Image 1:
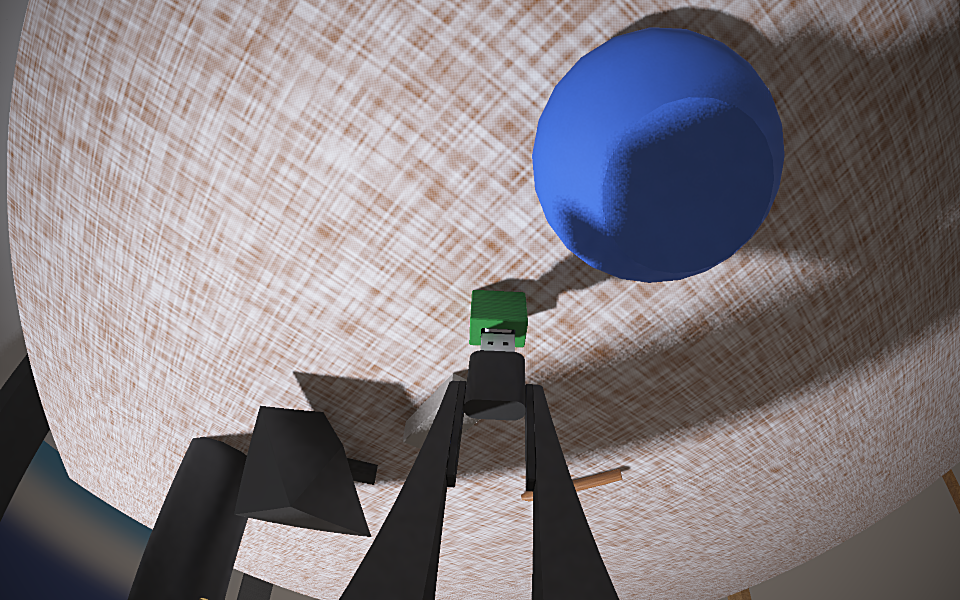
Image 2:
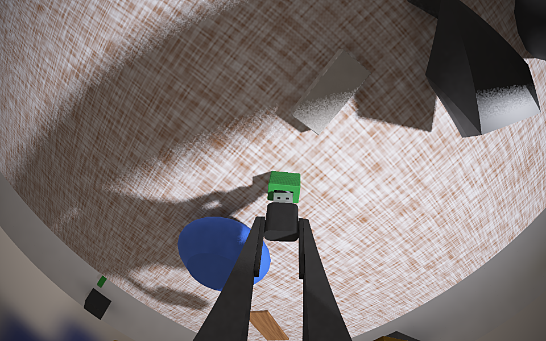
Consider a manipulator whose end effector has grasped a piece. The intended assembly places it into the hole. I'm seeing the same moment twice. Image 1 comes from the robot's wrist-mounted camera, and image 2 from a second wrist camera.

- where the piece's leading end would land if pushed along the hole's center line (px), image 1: (498, 334)
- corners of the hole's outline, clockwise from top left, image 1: (481, 327), (515, 329), (514, 339), (480, 338)
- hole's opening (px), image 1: (498, 333)
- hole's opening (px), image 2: (283, 193)
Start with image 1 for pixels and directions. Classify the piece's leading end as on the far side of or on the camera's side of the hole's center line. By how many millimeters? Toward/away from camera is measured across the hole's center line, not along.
0.3 mm to the far side
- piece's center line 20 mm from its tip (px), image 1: (496, 376)
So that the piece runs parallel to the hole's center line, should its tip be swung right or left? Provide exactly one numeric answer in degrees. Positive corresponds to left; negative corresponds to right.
2
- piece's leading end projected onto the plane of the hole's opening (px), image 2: (283, 193)
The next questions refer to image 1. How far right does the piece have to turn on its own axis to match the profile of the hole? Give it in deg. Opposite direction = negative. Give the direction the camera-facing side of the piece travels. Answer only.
2
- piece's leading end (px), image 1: (498, 338)
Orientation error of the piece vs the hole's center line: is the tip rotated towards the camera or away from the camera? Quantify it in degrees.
5 deg away
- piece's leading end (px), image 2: (283, 195)
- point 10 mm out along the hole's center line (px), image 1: (498, 353)
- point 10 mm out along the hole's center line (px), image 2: (282, 202)
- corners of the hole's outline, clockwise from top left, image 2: (274, 189), (293, 191), (292, 198), (273, 196)
